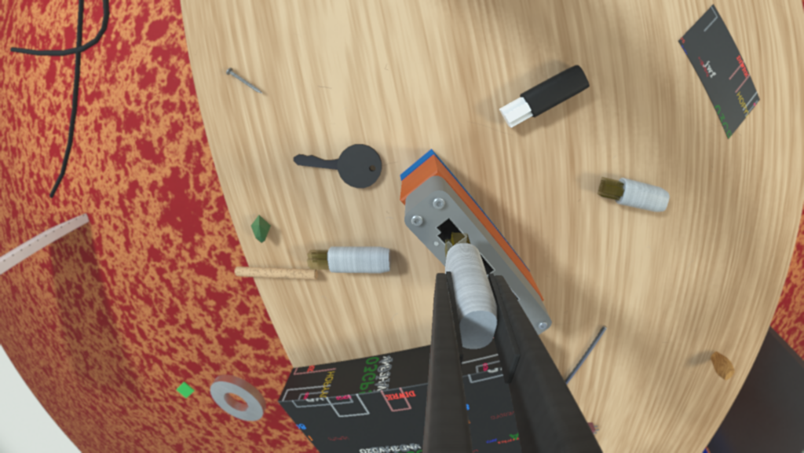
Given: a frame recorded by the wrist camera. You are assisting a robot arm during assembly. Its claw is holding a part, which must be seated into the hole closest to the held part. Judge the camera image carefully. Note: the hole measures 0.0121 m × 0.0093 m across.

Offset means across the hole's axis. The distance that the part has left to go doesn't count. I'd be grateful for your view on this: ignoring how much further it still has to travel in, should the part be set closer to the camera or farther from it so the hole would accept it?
closer
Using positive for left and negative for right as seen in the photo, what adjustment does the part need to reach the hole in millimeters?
+1.7 mm
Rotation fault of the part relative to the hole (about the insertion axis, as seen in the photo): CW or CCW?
CW
